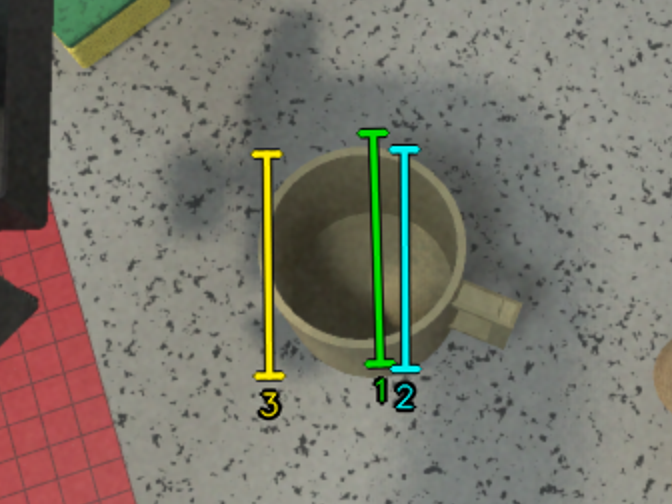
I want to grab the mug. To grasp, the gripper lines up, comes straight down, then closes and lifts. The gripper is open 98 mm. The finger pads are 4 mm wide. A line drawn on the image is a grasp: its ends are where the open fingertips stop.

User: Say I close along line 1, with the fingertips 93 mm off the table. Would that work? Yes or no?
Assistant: No
